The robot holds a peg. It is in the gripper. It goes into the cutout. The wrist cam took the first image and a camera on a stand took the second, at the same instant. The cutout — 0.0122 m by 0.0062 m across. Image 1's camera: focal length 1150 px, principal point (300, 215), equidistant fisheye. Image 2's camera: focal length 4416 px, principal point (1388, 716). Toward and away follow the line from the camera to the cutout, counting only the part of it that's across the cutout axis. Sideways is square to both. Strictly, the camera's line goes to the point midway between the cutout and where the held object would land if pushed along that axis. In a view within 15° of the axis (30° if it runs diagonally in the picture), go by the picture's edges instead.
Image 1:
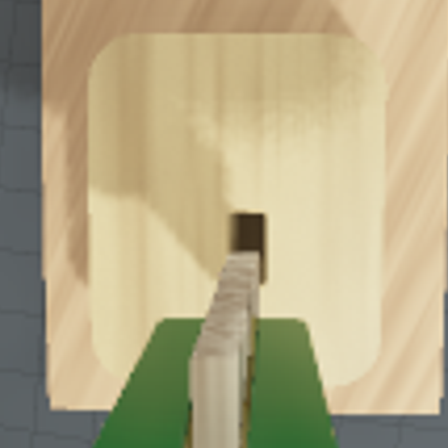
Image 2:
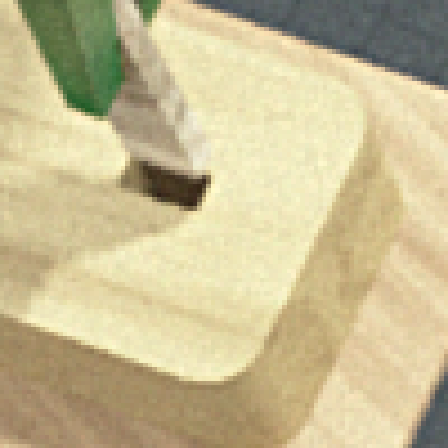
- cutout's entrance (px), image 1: (246, 249)
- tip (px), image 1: (244, 287)
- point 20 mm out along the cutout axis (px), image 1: (240, 272)
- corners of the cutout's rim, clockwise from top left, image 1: (228, 212), (265, 213), (264, 285), (228, 285)
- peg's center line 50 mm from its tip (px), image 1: (222, 376)
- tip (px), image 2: (170, 151)
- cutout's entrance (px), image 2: (164, 178)
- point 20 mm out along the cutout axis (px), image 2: (127, 116)
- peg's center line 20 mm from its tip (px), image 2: (133, 87)
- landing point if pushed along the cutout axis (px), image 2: (190, 187)
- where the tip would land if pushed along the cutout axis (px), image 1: (247, 273)

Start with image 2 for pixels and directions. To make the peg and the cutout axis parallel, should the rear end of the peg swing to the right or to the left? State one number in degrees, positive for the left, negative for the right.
0

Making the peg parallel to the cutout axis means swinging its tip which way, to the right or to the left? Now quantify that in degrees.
0°

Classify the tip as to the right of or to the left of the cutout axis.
right

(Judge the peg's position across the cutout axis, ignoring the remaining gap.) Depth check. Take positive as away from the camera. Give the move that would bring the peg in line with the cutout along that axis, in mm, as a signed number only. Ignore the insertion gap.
+3.1

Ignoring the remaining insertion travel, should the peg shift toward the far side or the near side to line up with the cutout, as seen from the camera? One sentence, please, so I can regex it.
It should shift toward the far side.

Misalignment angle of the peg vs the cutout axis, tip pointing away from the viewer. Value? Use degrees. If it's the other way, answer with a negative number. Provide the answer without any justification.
0
